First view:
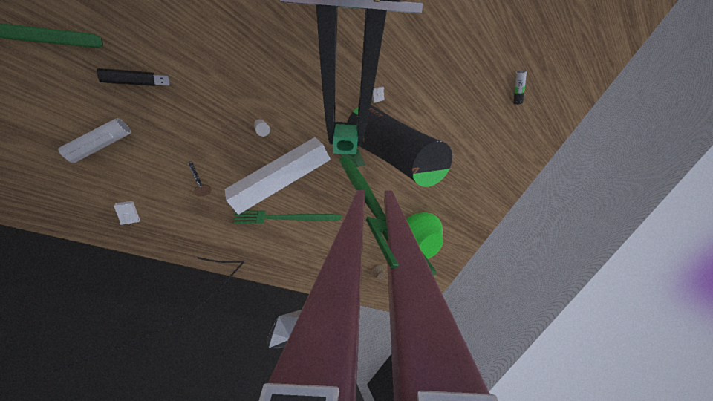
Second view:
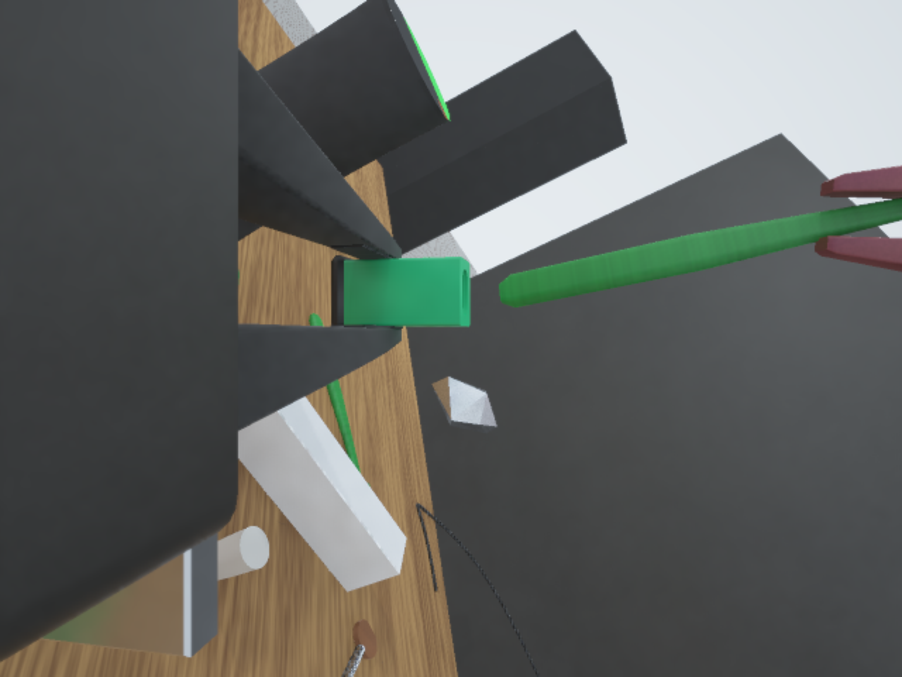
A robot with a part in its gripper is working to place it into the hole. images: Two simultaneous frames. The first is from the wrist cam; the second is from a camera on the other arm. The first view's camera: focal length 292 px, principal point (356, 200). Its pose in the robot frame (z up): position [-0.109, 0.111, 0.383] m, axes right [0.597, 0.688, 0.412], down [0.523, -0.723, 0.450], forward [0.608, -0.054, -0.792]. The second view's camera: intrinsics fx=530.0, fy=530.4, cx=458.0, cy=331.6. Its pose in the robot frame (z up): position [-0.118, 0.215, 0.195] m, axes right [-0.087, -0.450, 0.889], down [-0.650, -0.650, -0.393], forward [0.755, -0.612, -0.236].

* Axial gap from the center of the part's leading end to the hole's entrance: 9.8 mm
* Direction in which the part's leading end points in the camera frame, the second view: [-0.92, 0.18, 0.34]

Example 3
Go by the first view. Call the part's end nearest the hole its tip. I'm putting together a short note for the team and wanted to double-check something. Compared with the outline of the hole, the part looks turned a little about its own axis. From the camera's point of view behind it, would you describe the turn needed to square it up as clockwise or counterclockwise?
Counterclockwise
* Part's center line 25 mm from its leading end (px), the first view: (350, 168)
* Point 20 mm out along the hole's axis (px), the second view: (531, 291)

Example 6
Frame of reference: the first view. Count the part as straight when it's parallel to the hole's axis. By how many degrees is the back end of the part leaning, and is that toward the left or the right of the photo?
10.2°, toward the right.

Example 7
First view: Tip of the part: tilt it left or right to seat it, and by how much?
Right by 10.2°
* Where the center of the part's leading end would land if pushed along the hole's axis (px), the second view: (470, 294)
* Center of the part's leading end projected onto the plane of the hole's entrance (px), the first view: (344, 155)
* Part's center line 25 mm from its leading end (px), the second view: (581, 276)
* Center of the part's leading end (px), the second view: (501, 293)
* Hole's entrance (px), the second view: (465, 292)
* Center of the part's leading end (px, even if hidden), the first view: (344, 159)

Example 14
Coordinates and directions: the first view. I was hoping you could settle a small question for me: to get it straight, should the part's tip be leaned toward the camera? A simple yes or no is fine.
Yes

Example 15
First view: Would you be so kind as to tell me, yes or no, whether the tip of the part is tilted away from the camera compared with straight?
Yes

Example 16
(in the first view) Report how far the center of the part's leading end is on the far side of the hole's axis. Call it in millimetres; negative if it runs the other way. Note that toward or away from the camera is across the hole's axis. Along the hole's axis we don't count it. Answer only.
8.4

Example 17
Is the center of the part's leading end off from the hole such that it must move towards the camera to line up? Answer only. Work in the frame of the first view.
Yes

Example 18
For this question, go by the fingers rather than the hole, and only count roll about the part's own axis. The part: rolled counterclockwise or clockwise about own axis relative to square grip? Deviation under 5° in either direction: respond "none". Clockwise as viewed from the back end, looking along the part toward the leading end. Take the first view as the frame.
Clockwise
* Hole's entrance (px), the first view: (345, 145)
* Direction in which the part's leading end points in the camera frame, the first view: [-0.20, -0.39, 0.90]
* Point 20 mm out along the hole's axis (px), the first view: (344, 154)

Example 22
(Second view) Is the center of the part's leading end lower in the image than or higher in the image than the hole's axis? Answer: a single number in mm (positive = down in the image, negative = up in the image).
0.4

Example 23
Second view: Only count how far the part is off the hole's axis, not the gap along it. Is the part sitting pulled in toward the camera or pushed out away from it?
Pushed out away from the camera, 8.4 mm.

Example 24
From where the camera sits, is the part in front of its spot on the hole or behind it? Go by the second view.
behind
